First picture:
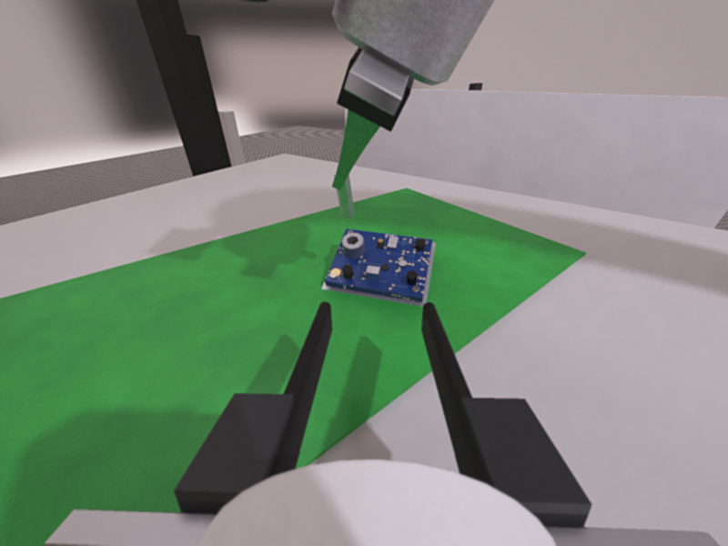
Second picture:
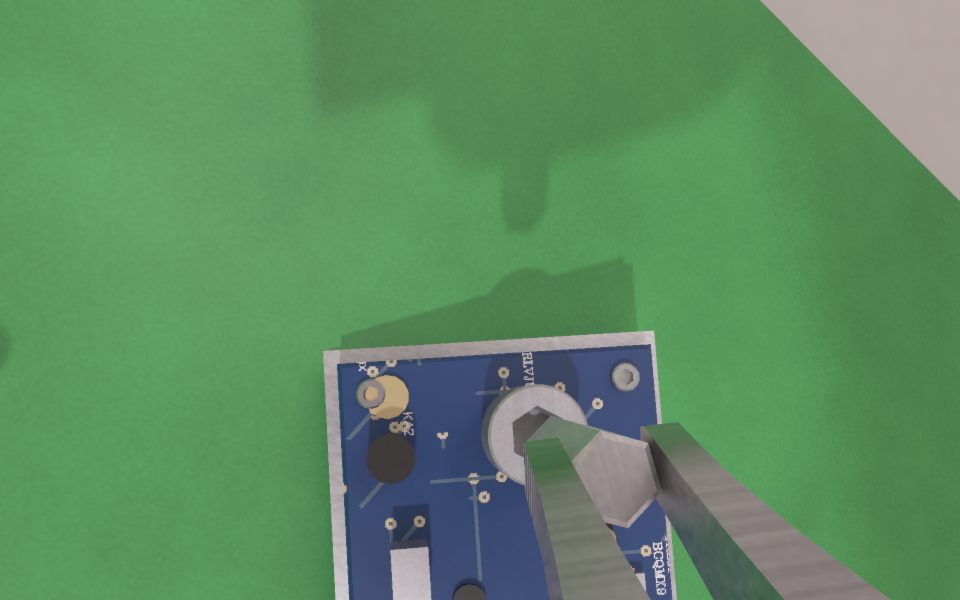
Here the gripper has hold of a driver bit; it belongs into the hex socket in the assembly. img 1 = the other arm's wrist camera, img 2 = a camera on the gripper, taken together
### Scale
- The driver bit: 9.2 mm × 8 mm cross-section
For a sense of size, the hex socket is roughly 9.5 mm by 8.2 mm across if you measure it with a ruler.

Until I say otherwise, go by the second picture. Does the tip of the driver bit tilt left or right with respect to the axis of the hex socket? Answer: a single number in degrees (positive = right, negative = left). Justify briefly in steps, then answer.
Tip at (559, 450)
30 mm back along its center line: (609, 476)
If it were straight, that would be at (618, 469)
The difference has a component of 8.8 px left
At about 10.39 px/mm, that's 8.8 / 10.39 = 0.8 mm
Its back end leans asin(0.8 / 30) = 2° that way, so its tip points right
=> 2
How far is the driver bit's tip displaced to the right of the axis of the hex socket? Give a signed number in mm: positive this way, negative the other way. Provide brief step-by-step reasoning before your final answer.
Tip at (559, 450), hex socket at (539, 435)
Gap along the axis ≈ 26.5 mm
Pushed straight in, it lands at (529, 440)
Its miss has a component of 10.0 px left
Scale that way ≈ 6.27 px/mm
Offset = 10.0 / 6.27 = 1.6 mm
=> -1.6
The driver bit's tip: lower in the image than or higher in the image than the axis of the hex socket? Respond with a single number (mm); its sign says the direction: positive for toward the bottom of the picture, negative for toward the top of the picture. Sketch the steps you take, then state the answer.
Tip at (559, 450), hex socket at (539, 435)
Gap along the axis ≈ 26.5 mm
Pushed straight in, it lands at (529, 440)
Its miss has a component of 4.8 px toward the bottom of the picture
Scale that way ≈ 6.4 px/mm
Offset = 4.8 / 6.4 = 0.7 mm
=> 0.7
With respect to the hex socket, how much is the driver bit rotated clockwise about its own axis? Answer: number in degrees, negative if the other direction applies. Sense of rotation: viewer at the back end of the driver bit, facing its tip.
-12
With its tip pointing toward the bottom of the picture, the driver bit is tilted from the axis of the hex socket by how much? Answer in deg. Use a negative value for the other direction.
-1
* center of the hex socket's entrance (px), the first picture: (352, 240)
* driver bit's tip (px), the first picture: (348, 214)
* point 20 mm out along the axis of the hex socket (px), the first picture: (349, 220)
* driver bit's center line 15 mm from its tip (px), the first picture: (345, 197)
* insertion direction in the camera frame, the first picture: [0.09, 0.60, 0.80]
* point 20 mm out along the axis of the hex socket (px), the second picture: (562, 442)
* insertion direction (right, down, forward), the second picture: [-0.09, 0.10, 0.99]
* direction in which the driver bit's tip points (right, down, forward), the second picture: [-0.06, 0.08, 0.99]
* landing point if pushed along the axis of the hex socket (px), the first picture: (352, 241)
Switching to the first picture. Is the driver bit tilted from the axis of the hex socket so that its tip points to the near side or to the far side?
far side
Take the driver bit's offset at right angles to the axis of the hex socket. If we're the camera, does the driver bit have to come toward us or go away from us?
away from us
